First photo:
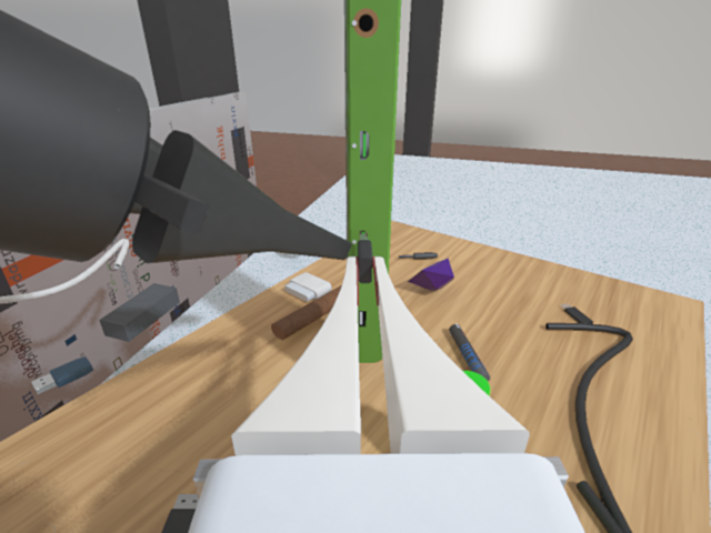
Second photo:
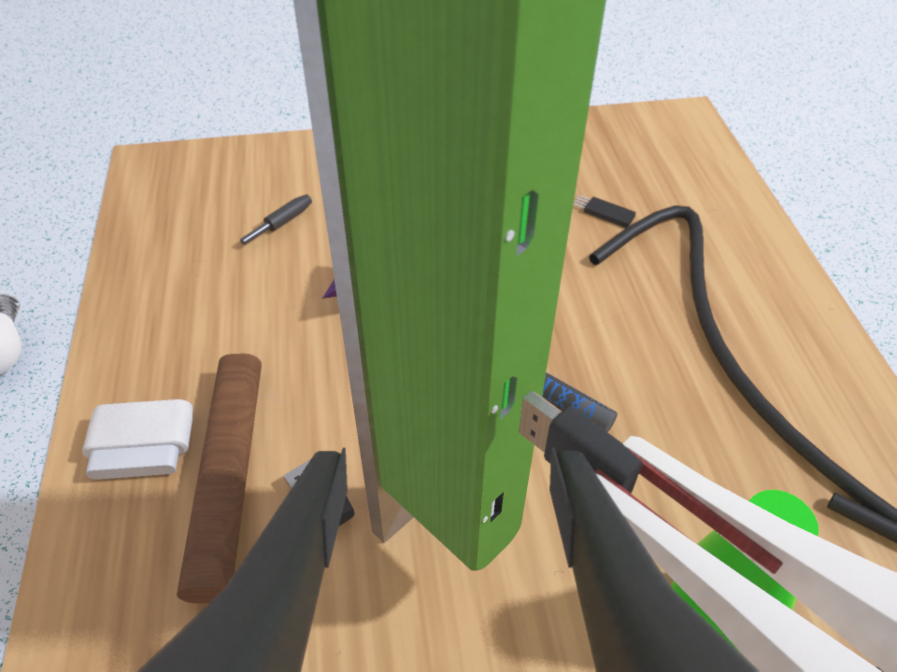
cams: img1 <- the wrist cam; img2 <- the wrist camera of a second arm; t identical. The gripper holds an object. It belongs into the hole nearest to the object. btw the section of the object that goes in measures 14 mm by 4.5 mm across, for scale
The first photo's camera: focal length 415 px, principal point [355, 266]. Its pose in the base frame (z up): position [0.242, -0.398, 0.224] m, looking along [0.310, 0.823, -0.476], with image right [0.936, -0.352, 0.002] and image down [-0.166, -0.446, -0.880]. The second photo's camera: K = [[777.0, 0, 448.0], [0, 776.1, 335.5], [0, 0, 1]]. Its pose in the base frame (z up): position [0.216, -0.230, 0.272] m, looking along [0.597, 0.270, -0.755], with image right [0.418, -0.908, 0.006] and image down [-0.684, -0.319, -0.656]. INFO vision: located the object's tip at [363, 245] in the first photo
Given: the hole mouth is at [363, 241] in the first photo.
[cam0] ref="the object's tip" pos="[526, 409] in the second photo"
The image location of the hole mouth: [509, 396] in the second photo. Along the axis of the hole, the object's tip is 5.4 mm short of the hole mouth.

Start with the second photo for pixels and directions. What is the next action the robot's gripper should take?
It's lined up and straight, so guide it straight in.
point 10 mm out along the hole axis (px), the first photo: [363, 249]
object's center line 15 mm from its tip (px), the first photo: [364, 258]
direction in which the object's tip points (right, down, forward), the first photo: [-0.01, -0.48, 0.88]
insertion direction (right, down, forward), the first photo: [-0.01, -0.48, 0.88]
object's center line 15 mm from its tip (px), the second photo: [577, 447]
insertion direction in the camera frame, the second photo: [-0.71, -0.53, 0.46]
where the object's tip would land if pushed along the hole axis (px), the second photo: [509, 396]
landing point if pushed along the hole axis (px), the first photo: [363, 241]
